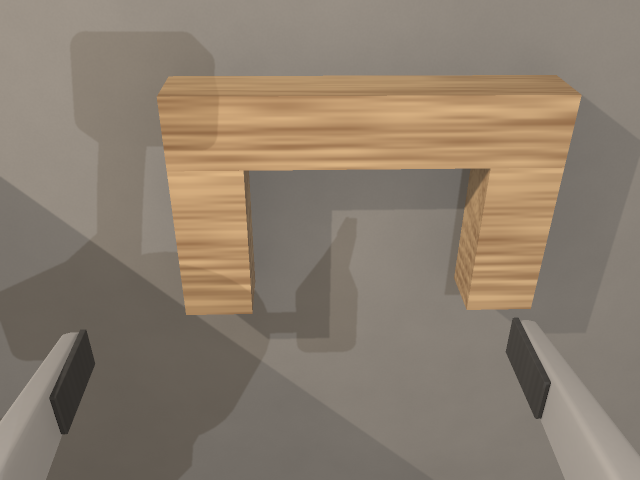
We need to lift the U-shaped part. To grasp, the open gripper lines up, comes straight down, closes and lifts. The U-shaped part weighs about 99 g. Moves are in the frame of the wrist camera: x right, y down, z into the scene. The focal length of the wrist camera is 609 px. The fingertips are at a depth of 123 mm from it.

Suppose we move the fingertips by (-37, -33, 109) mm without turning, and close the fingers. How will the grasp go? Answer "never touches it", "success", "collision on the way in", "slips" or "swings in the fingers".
success
